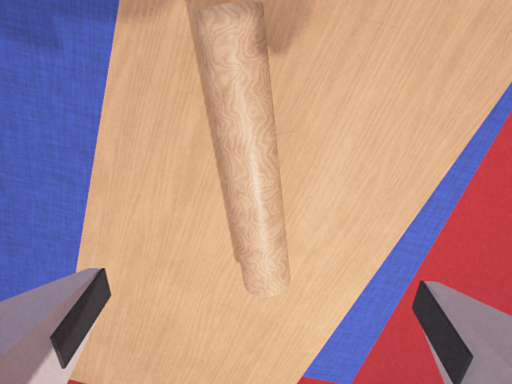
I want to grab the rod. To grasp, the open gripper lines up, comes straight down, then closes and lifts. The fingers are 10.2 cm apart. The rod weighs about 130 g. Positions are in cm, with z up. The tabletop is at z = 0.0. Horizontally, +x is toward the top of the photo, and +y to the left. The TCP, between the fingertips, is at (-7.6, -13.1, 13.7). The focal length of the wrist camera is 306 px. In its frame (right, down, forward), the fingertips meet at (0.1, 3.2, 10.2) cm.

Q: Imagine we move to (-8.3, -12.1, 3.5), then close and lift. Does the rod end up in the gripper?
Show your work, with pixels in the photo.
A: Open fingertips: (170, 180) and (328, 185)
Their height above the table: 3.5 cm
Way in: clear.
The fingers overlap it by 0.4 cm from their tips.
They meet a corner or a slope.
That's too steep for friction to hold.
Answer: No.
